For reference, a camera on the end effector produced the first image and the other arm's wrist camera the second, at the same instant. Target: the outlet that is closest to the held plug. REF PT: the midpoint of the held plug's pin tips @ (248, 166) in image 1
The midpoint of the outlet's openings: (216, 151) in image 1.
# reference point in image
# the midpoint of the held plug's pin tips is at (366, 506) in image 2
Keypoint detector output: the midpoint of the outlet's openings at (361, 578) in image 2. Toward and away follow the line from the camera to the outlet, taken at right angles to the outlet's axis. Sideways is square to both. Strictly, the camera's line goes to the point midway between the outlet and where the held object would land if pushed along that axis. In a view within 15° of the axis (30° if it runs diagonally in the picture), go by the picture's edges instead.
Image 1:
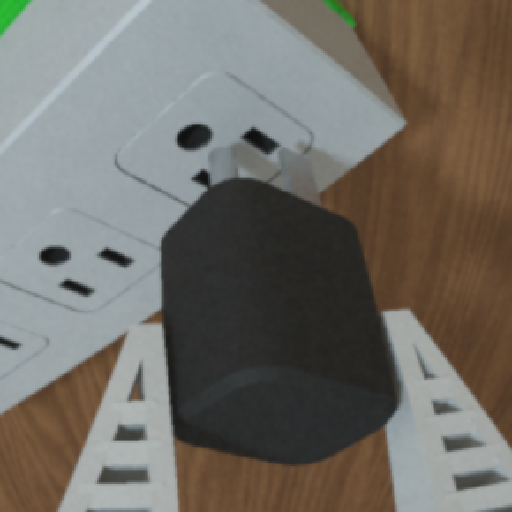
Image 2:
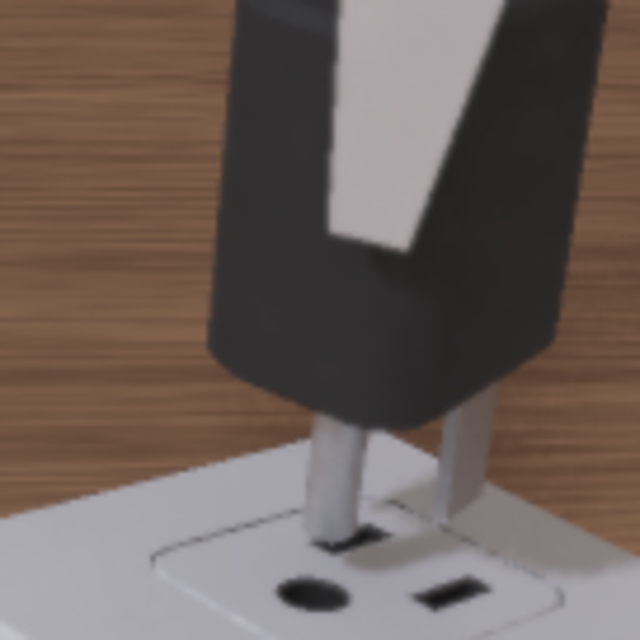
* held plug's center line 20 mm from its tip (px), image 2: (390, 308)
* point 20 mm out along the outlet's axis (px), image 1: (242, 238)
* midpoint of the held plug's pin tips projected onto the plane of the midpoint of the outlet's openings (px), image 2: (359, 555)
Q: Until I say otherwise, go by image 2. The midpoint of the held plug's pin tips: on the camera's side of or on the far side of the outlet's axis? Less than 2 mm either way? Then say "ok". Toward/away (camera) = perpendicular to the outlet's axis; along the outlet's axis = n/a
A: far side
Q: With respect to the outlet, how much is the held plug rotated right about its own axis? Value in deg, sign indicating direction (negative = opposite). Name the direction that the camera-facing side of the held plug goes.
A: 11
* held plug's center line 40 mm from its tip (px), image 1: (277, 367)
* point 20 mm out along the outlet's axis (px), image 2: (392, 370)
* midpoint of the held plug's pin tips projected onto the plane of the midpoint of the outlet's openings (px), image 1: (242, 146)
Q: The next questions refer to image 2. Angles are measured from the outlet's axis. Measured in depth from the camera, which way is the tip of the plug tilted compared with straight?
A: Away from the camera
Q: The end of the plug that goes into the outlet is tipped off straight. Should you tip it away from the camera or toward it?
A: toward
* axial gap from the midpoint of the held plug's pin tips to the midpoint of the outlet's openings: 5.0 mm
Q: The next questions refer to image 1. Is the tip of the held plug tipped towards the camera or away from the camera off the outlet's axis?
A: away
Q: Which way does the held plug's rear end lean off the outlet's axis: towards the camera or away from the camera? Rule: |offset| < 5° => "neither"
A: neither
